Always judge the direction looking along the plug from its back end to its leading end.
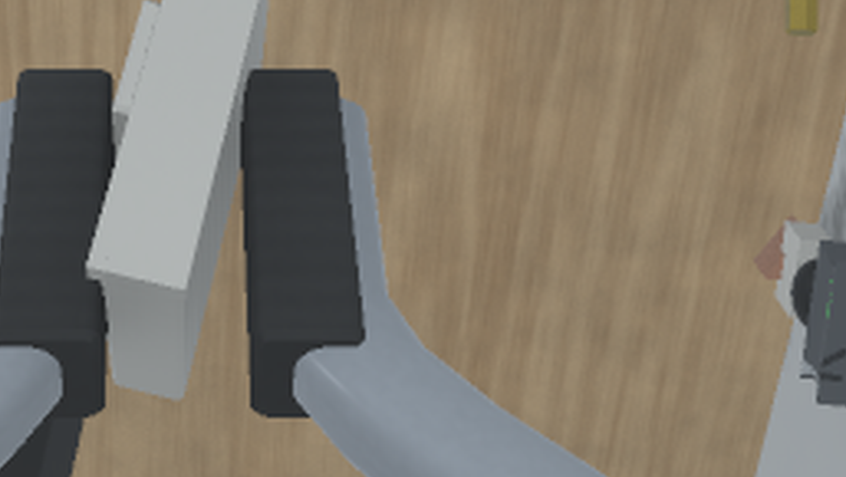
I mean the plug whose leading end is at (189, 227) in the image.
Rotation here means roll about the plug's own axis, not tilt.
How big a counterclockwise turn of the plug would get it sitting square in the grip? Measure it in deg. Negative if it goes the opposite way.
14
